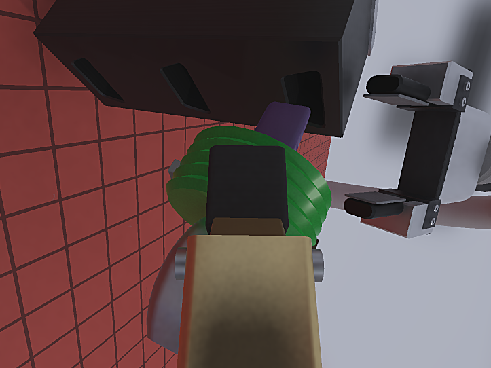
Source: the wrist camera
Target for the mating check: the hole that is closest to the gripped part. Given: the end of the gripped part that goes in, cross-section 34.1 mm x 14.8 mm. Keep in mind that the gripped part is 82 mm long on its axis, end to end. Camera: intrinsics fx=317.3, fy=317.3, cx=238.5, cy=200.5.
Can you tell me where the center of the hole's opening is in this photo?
(303, 101)
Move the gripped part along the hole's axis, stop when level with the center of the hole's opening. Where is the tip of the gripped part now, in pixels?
(301, 82)
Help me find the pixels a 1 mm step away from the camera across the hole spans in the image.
1.5
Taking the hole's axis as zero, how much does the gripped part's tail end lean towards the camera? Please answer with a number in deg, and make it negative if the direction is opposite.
4
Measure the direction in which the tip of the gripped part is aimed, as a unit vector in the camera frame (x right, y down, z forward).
[0.43, -0.84, 0.34]
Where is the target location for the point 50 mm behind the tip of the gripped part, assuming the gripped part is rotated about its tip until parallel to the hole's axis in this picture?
(238, 254)
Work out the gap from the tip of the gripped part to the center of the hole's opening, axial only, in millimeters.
23 mm
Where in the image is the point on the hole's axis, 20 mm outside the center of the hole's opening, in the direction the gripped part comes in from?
(290, 140)
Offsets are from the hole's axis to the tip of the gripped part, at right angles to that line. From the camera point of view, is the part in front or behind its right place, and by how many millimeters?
In front, 11 mm
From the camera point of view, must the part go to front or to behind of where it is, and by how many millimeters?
To behind, 11 mm
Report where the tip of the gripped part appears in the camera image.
(284, 129)
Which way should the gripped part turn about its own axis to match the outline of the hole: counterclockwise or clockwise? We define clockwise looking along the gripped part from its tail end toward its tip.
counterclockwise
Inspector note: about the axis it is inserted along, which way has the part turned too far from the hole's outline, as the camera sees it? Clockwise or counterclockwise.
clockwise
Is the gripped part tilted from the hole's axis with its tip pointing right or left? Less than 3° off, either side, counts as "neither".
right
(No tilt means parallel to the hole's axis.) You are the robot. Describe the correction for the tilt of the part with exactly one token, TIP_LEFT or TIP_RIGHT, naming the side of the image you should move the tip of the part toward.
TIP_LEFT
